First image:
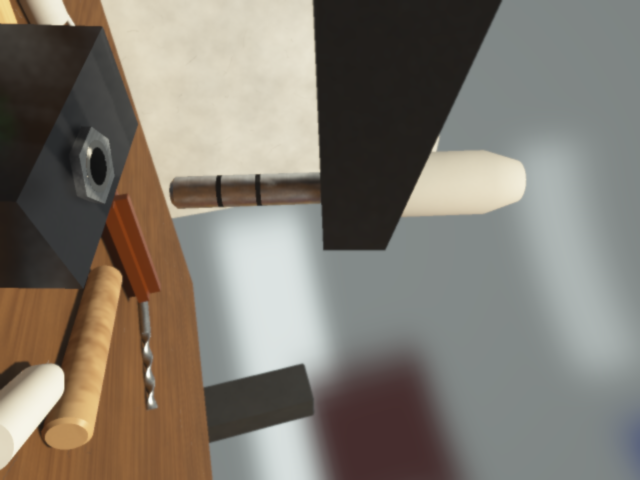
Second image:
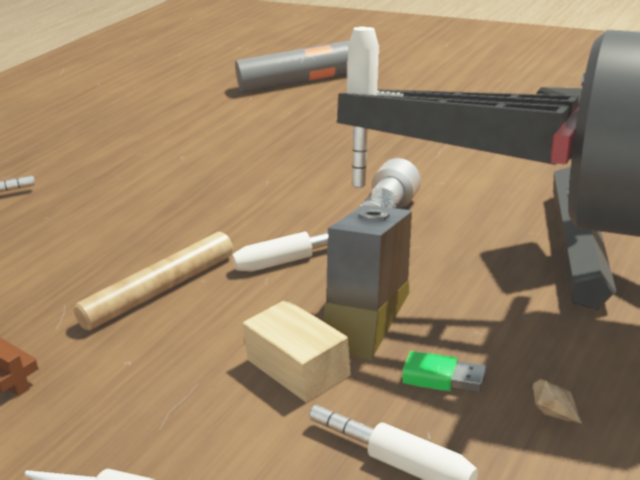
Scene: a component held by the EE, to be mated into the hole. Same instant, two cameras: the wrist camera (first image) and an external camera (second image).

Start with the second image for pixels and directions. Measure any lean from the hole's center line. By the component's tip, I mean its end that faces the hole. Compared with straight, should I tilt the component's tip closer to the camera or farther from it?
Closer to the camera.
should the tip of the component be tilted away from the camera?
no
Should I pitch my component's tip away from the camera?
No.
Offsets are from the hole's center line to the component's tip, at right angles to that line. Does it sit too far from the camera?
Yes.
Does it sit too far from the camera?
Yes.
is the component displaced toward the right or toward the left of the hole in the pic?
toward the left
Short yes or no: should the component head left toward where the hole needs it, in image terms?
No
